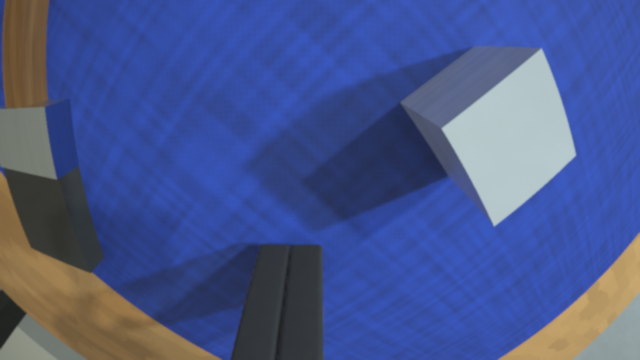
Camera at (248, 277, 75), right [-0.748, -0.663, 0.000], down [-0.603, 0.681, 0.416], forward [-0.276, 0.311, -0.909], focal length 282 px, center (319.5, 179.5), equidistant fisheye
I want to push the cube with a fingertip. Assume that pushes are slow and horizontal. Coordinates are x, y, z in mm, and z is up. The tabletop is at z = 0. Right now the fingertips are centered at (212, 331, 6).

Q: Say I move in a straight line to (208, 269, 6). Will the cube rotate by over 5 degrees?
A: No.
